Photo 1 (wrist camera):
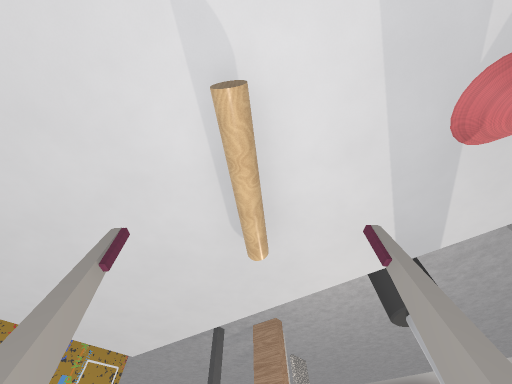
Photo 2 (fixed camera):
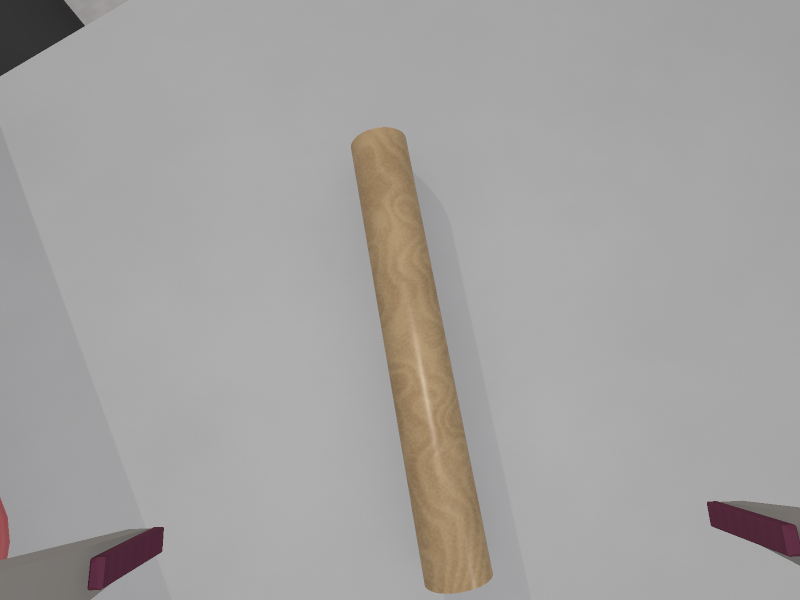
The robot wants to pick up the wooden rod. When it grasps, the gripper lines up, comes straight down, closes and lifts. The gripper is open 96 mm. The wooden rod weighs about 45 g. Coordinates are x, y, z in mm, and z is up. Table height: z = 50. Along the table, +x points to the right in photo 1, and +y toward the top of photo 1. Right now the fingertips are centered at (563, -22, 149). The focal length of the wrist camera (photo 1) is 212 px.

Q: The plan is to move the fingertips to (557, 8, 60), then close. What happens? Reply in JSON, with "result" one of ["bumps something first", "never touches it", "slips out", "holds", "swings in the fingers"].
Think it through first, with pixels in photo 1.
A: Open fingertips: (165, 96) and (311, 97)
Their height above the table: 10 mm
Way in: clear.
The fingers overlap it by 14 mm from their tips.
Width at the pads: 23 mm
Once gripped, the pads press on it about 5° from head-on.
Weight: about 45 g
Center of mass: (247, 191), 77 mm horizontally from the middle of where it's gripped
The pads can hold that.
Answer: {"result": "holds"}

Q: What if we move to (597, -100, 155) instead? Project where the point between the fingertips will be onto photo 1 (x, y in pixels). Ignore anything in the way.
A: (308, 323)

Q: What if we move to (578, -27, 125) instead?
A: (279, 200)
